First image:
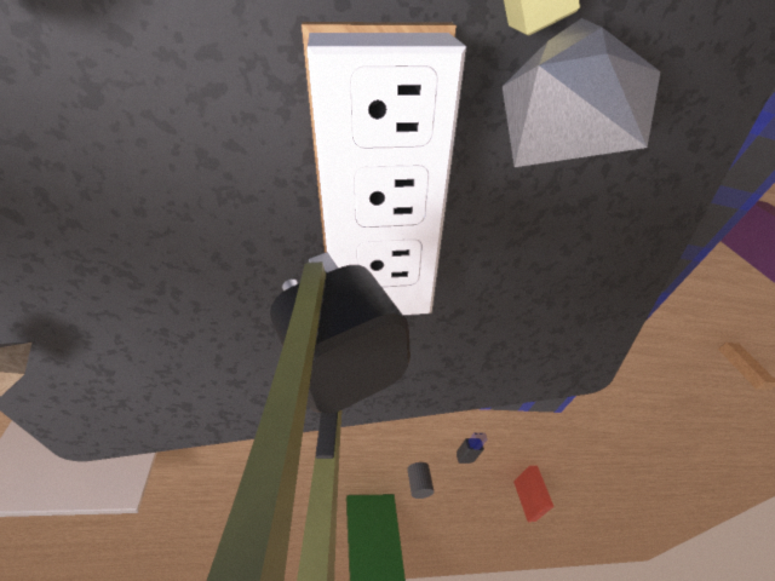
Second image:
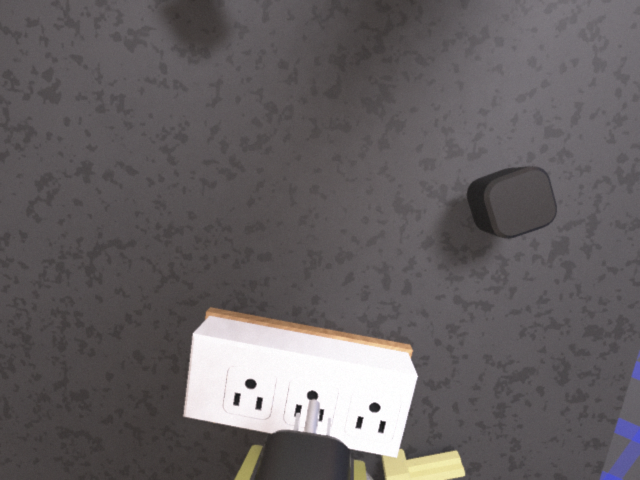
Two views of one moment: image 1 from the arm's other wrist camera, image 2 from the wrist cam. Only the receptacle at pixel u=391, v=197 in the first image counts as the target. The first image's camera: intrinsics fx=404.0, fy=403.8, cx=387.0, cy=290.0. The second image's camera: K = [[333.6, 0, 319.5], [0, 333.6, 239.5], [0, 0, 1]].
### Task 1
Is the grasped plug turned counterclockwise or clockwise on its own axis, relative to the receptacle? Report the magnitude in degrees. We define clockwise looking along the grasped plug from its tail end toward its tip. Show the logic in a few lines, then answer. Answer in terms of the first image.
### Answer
Across its tip, its midline runs from (282,287) to (331,268)
Matched to the receptacle, that would run from (282,285) to (331,270)
So it's rolled about 6° counterclockwise
So: counterclockwise, 6°
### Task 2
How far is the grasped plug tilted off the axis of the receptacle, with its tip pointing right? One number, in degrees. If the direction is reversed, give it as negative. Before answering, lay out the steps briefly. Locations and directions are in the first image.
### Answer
Tip at (307,277)
30 mm back along its center line: (344,342)
If it were straight, that would be at (304,350)
The difference has a component of 40.1 px right
At about 3.79 px/mm, that's 40.1 / 3.79 = 10.6 mm
Its tail end leans asin(10.6 / 30) = 21° that way, so its tip points left
So: -21
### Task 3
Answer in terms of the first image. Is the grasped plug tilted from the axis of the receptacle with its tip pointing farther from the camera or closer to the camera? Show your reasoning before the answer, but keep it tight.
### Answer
If it were straight, the grasped plug would be seen about 39° from end-on
It's seen about 42° from end-on
Its tail end leans 42 - 39 = 3° farther from the camera, so its tip points closer to the camera
So: closer
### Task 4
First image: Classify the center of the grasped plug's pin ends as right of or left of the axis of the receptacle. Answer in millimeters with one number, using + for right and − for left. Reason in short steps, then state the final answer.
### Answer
Tip at (307,277), receptacle at (391,197)
Gap along the axis ≈ 47.9 mm
Pushed straight in, it lands at (310,202)
Its miss has a component of 81.0 px left
Scale that way ≈ 2.45 px/mm
Offset = 81.0 / 2.45 = 33.1 mm
So: -33.1
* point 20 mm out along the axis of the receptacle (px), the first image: (398,223)
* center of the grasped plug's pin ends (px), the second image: (314,411)
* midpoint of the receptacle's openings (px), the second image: (310,405)
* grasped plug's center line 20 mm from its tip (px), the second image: (306,466)
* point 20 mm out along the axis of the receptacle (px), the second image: (307,431)
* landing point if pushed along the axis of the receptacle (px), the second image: (319,350)
